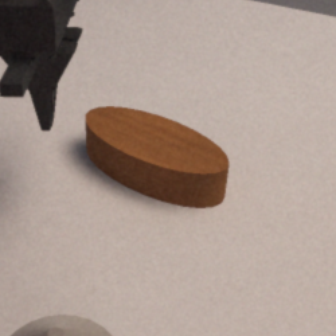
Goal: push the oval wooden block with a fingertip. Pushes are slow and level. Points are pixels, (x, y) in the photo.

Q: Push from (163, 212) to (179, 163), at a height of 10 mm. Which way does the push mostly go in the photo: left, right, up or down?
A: up

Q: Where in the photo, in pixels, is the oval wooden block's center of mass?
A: (151, 153)

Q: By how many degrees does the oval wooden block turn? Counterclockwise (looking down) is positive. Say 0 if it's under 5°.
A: 24
